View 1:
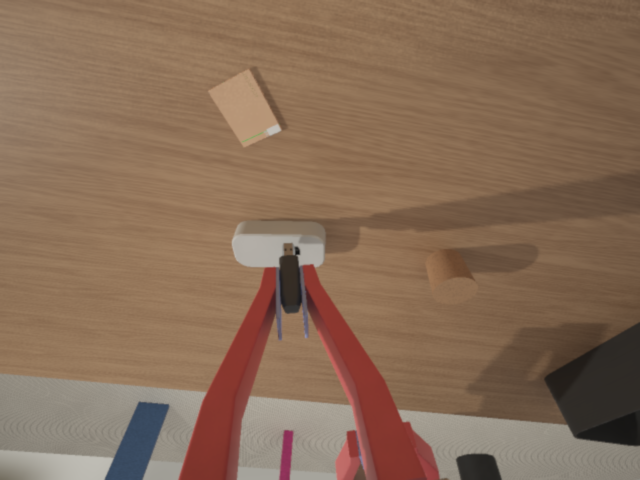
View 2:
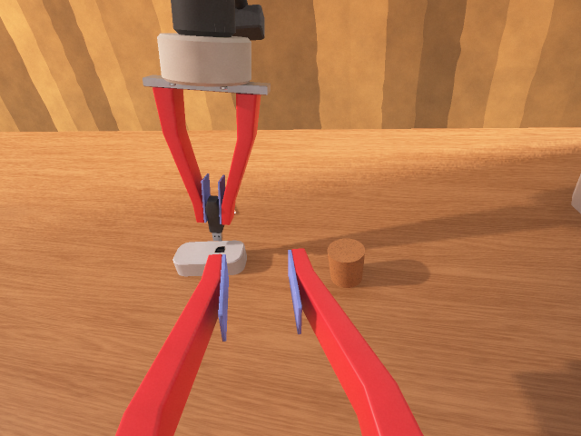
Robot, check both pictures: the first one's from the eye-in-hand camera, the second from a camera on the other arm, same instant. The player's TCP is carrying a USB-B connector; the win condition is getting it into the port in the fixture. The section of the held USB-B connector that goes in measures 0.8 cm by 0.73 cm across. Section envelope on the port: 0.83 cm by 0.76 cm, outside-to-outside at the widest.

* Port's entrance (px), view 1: (293, 250)
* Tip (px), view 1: (288, 246)
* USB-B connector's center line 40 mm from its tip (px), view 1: (291, 301)
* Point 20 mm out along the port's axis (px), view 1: (290, 273)
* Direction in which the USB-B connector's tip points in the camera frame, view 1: [-0.11, -0.74, 0.67]
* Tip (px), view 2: (218, 238)
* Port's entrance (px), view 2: (220, 249)
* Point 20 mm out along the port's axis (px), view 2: (215, 231)
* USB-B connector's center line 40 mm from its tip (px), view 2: (213, 203)
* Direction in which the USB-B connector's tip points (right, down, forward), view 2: [-0.03, 0.74, 0.67]
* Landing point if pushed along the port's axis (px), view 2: (219, 243)
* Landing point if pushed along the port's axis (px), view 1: (289, 240)
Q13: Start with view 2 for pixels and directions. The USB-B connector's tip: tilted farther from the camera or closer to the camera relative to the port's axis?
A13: Farther
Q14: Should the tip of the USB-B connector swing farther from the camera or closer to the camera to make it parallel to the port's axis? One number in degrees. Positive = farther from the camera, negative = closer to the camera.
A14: -9
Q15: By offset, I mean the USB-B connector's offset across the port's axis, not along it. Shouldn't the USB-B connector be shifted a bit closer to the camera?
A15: Yes
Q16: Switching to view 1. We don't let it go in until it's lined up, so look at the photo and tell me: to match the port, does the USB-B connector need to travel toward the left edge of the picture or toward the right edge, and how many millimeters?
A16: Toward the right edge, 3.9 mm
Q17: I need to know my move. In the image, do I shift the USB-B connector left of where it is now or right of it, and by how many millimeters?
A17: Right of it, 3.9 mm
